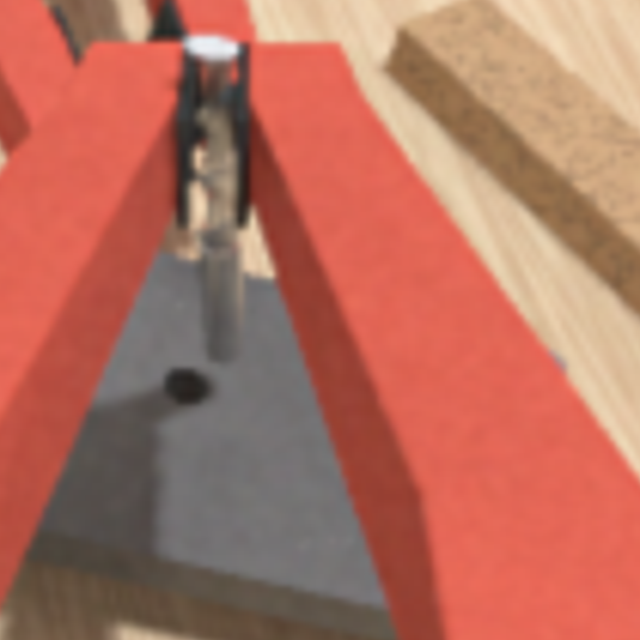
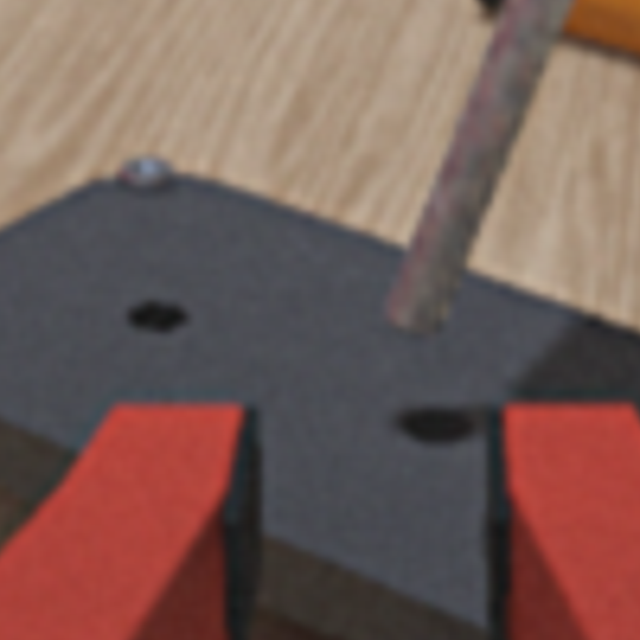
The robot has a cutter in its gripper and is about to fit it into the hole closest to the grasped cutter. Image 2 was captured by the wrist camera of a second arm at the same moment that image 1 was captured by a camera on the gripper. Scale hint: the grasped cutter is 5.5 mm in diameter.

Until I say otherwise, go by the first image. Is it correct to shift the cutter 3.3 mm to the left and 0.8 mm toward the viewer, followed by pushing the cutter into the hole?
Not yet. Swing the cutter's top 8° to the right and 18° away from the viewer, pivoting on its leading end. Then make that move, and slide it straight in.
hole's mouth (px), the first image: x=186, y=386
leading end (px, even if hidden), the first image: x=223, y=347
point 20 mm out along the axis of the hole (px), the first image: x=214, y=296
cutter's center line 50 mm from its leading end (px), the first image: x=216, y=170
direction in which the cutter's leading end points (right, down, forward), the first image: [0.00, 0.51, 0.86]
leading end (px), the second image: x=409, y=325
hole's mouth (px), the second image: x=436, y=426
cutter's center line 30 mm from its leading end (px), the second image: x=531, y=20
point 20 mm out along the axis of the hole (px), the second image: x=450, y=231
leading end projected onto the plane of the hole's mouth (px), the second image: x=403, y=416
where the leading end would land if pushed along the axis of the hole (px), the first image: x=210, y=388
